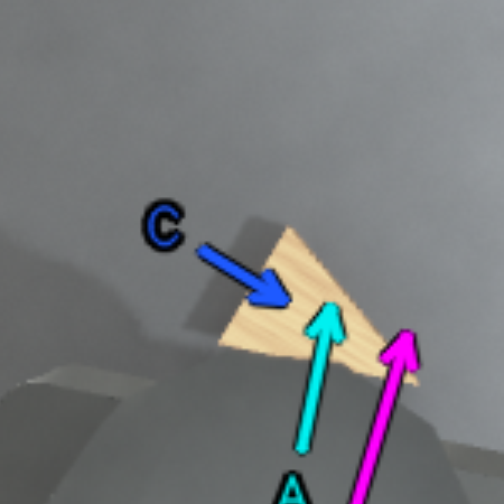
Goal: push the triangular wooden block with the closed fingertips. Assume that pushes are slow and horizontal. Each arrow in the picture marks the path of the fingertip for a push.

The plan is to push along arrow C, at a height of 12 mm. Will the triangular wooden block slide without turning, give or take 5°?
Yes
